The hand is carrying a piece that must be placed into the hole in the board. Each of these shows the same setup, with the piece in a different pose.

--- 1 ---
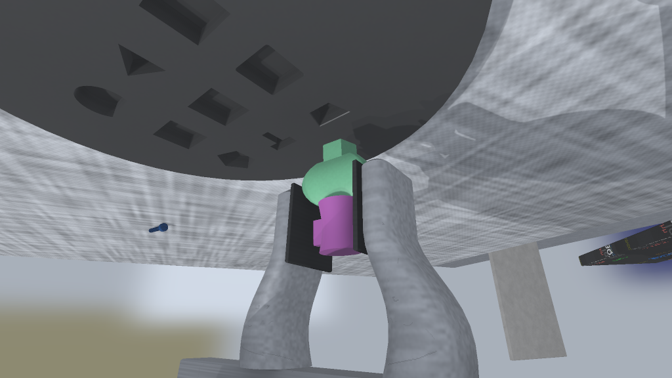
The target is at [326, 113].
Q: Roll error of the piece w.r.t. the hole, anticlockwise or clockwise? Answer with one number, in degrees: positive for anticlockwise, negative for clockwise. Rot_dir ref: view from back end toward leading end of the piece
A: -6
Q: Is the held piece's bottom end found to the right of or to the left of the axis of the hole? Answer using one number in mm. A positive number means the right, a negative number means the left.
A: 3.0
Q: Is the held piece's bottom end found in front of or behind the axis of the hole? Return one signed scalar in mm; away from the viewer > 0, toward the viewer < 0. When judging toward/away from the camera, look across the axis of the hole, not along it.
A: 3.4
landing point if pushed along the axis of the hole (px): [336, 120]
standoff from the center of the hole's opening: 8.6 mm

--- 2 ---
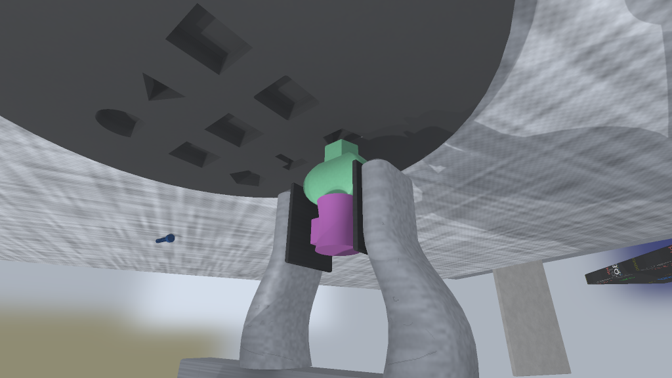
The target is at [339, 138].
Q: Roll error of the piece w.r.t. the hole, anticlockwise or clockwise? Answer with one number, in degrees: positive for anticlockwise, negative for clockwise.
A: 0
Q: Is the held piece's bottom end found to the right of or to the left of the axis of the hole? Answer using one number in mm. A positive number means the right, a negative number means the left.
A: -0.2
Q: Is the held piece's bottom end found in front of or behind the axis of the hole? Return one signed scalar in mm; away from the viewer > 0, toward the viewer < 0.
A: 0.1
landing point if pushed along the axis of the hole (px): [339, 138]
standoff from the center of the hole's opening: 2.8 mm

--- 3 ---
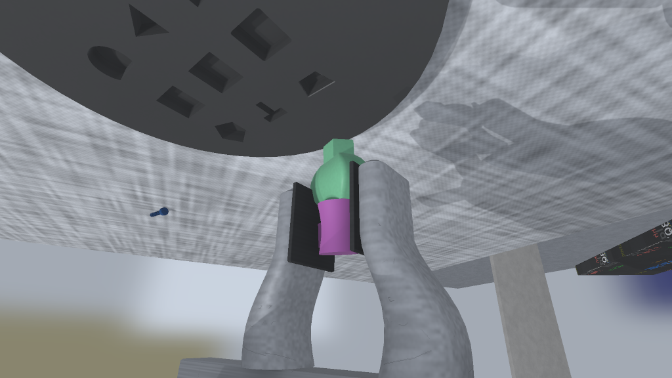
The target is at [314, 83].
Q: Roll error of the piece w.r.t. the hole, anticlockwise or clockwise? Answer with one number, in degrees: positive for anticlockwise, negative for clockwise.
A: 23
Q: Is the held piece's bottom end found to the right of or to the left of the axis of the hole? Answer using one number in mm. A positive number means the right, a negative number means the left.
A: 7.9
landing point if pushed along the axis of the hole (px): [338, 84]
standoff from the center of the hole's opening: 22.9 mm

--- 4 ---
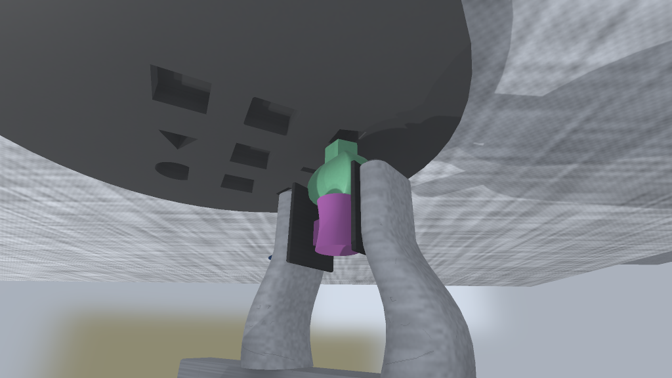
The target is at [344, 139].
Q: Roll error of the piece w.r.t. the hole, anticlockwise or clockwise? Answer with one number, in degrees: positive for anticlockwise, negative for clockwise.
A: -12
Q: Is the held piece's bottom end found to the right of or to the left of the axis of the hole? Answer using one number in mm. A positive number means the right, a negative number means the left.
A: -1.7
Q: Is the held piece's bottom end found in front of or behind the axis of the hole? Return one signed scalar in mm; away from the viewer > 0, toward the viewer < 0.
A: 3.4
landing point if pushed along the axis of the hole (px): [339, 145]
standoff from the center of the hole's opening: 0.1 mm
